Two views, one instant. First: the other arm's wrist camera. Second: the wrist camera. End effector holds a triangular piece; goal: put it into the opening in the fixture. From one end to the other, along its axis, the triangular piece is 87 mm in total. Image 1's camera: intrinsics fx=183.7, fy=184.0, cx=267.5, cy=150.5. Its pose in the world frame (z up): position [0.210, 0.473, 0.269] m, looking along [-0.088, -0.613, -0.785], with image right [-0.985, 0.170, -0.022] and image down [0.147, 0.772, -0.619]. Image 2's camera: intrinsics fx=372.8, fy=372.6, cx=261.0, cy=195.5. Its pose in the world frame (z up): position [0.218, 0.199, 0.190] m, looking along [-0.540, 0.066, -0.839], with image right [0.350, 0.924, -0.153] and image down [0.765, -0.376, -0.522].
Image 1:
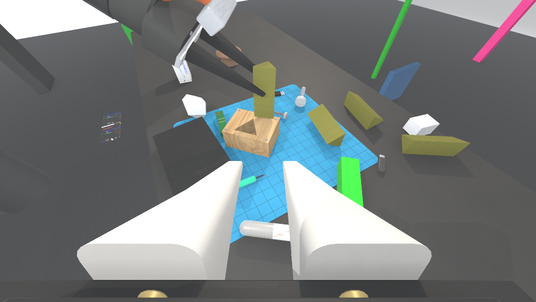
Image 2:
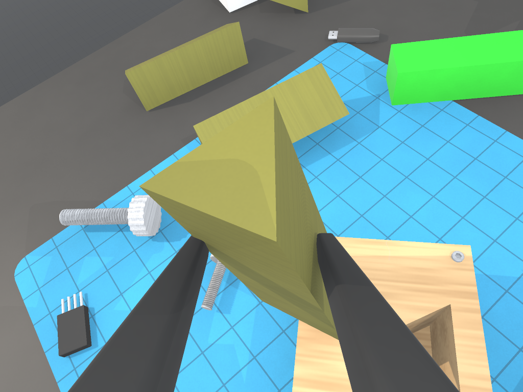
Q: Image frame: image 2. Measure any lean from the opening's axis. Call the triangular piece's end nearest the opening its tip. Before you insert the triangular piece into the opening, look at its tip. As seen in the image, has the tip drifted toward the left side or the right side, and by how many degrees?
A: The right side, 9 degrees

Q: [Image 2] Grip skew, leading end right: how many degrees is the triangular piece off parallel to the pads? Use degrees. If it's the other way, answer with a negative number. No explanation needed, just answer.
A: +18

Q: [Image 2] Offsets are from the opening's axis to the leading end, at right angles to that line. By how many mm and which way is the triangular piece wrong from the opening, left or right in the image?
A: 35.4 mm left

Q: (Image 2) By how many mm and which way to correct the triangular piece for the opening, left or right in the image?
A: 35.4 mm right

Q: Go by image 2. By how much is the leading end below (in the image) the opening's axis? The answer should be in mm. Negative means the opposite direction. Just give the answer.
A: -23.8

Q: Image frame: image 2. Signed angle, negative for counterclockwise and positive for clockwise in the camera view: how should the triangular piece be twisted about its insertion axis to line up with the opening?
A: 8°

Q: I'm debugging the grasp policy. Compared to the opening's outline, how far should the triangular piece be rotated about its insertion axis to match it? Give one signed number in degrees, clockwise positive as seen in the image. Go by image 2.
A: 8°

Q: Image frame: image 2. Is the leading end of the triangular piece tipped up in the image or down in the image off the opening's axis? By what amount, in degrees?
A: Down, 1°
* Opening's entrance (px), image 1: [247, 127]
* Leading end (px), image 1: [265, 114]
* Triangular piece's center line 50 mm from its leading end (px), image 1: [265, 88]
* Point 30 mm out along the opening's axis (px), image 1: [245, 114]
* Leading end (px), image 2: [312, 296]
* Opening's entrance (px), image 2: [418, 361]
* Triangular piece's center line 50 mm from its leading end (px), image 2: [276, 243]
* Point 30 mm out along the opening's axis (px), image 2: [440, 346]
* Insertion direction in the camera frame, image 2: [0.15, 0.52, 0.84]
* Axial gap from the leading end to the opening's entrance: 3.5 mm
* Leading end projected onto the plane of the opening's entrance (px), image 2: [312, 298]
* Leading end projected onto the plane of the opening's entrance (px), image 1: [265, 116]
